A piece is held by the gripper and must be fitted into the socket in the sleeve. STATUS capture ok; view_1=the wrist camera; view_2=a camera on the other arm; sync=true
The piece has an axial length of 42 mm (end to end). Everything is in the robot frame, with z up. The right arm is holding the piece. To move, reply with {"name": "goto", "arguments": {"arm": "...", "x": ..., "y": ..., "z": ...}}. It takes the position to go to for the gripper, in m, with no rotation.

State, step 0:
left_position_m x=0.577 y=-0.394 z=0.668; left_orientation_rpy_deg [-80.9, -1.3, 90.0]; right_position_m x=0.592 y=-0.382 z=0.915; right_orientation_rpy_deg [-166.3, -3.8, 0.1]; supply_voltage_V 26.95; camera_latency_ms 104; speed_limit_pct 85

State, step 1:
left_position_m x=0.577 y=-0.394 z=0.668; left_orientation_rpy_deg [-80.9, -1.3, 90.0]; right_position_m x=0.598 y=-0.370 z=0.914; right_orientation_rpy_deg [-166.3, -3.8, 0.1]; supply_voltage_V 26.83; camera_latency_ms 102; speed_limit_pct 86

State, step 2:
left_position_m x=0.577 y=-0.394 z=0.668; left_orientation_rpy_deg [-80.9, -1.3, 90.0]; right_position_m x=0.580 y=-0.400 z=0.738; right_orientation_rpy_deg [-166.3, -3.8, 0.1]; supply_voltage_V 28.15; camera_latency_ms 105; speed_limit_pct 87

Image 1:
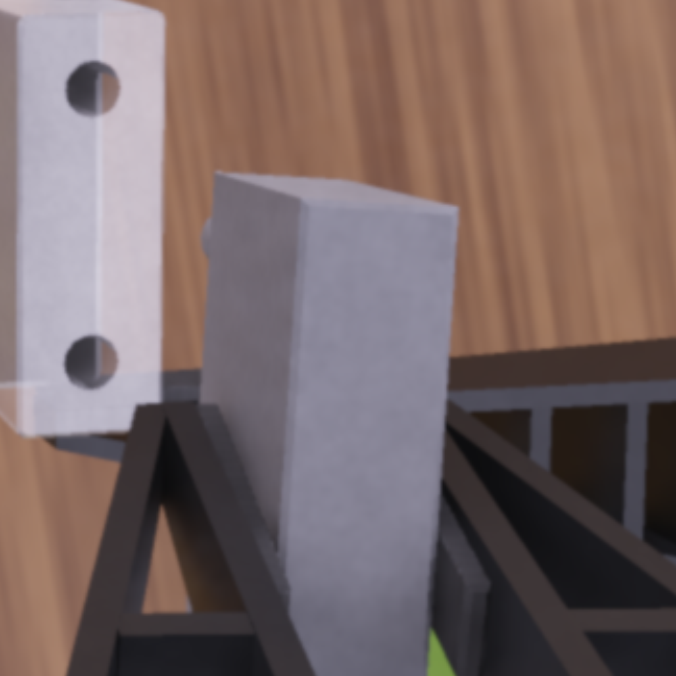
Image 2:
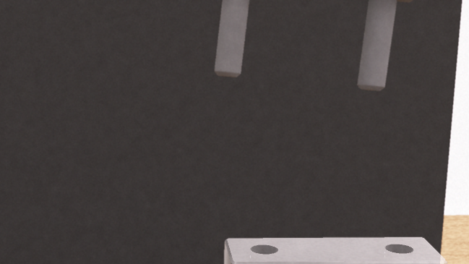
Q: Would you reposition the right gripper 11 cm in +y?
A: {"name": "goto", "arguments": {"arm": "right", "x": 0.580, "y": -0.290, "z": 0.738}}
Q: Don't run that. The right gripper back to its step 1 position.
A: {"name": "goto", "arguments": {"arm": "right", "x": 0.598, "y": -0.370, "z": 0.914}}
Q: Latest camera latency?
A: 105 ms
